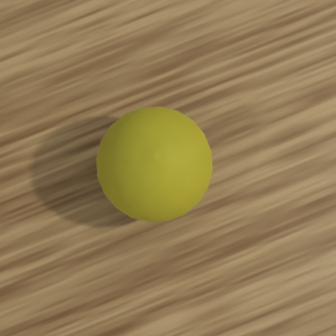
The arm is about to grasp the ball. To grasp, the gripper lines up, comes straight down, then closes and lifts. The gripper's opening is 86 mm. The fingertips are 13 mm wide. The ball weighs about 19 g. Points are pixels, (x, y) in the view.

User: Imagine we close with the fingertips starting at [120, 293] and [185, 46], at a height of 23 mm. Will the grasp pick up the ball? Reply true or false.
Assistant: true
